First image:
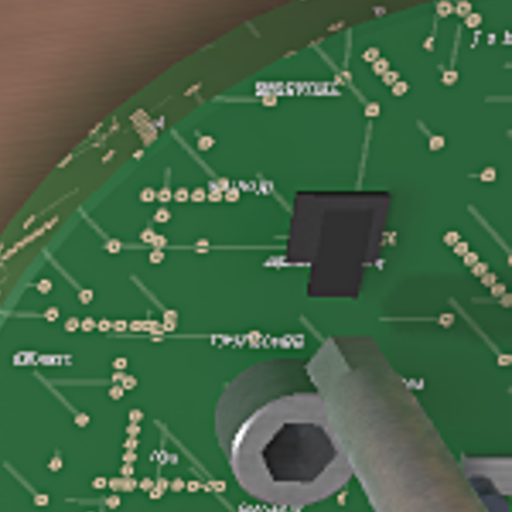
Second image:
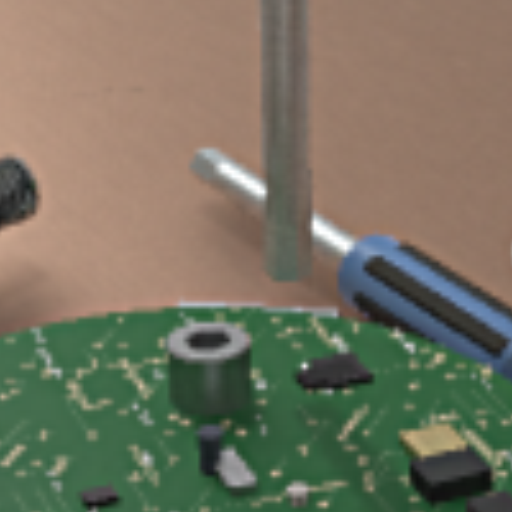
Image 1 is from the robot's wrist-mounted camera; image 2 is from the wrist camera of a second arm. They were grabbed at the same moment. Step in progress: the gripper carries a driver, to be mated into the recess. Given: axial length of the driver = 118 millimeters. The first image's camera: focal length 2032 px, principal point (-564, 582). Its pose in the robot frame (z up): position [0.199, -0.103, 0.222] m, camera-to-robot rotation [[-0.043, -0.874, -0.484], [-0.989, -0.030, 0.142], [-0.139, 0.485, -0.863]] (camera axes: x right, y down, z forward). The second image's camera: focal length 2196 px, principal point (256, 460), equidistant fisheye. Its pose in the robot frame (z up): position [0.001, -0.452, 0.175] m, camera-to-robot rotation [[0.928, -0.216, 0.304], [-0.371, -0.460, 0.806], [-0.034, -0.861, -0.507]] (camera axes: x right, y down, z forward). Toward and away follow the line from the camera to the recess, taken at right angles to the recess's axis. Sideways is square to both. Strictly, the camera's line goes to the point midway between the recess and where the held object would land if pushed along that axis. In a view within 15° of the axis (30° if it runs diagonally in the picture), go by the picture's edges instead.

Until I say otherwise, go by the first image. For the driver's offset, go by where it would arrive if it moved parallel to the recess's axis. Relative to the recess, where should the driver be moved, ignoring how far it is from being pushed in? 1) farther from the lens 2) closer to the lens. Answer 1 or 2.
1

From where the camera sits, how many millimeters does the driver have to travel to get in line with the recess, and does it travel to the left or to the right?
7.9 mm, to the left

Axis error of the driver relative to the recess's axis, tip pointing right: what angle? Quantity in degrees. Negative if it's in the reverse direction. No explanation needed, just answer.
+0.9

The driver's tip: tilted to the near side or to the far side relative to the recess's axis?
Far side
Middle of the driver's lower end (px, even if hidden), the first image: (344, 365)
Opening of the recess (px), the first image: (298, 453)
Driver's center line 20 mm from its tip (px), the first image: (391, 444)
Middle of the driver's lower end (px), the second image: (288, 275)
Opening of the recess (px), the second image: (208, 340)
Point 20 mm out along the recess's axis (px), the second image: (202, 224)
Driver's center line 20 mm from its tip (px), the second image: (286, 155)
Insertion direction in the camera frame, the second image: [0.03, 0.86, 0.51]
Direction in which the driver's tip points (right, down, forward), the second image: [0.02, 0.89, 0.46]
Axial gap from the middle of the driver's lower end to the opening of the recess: 8.6 mm
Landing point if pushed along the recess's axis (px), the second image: (289, 323)
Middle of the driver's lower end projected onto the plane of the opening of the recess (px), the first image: (324, 332)

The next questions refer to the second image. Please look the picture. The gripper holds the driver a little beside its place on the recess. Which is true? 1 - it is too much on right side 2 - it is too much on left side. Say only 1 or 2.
1
